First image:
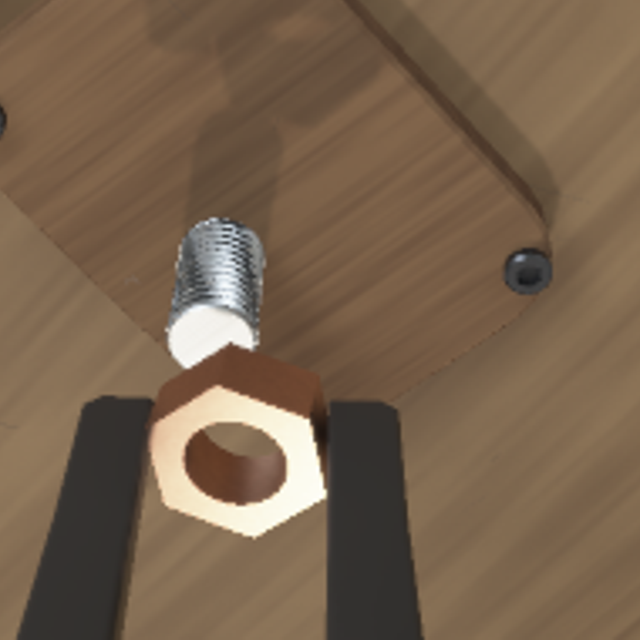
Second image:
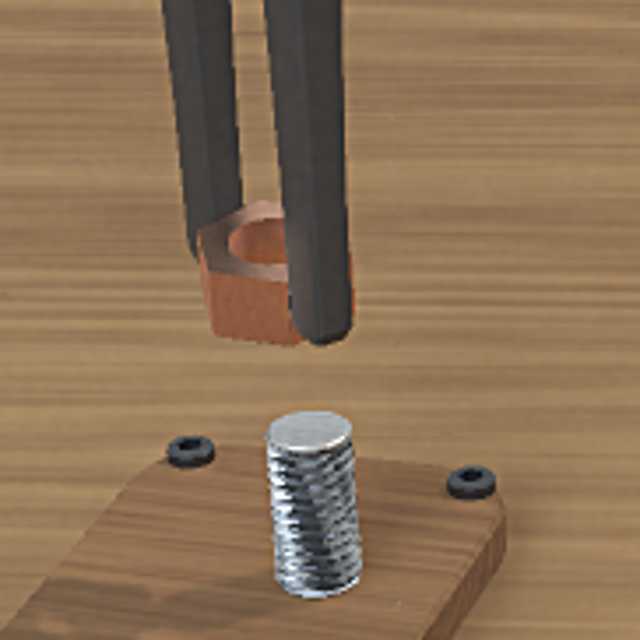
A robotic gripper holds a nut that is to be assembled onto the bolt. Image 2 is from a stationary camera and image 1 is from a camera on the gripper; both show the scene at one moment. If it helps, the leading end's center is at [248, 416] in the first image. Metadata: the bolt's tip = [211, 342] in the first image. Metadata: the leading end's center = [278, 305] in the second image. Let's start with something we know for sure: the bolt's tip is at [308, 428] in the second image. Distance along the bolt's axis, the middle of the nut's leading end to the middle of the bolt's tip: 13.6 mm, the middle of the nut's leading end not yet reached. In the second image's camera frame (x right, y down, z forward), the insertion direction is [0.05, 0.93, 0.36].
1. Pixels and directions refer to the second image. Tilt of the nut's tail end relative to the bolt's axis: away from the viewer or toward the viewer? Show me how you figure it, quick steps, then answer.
Leading end at [278, 305]
10 mm back along its center line: [272, 229]
If it were straight, that would be at [272, 224]
The difference has a component of 4.1 px toward the viewer
At about 3.64 px/mm, that's 4.1 / 3.64 = 1.1 mm
Its tail end leans asin(1.1 / 10) = 6° that way, so its leading end points away from the viewer
Answer: Toward
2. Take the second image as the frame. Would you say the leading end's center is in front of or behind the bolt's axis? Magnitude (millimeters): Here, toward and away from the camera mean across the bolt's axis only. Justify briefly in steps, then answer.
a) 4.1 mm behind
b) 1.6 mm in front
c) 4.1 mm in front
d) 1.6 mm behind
The second image: leading end at [278, 305], bolt at [308, 428]
The first image: leading end at [248, 416], bolt at [211, 342]
Let g be the gap along the axis, d the offset away from the second image's camera, and s the offset to the right in the second image
s ≈ -2.3 mm
In the second image it looks 13.9 mm out along the axis: 0.89 g + 0.45 d = 13.9
In the first image it looks 4.6 mm across the axis (right is positive): 0.94 d - 0.34 s = 4.6
Solving: g = 13.6 mm, d = 4.1 mm
Answer: a
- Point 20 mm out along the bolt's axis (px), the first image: [197, 456]
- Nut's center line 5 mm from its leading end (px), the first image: [240, 444]
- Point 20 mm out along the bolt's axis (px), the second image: [296, 266]
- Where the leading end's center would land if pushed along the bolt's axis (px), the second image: [286, 414]
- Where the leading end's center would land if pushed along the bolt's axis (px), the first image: [254, 341]
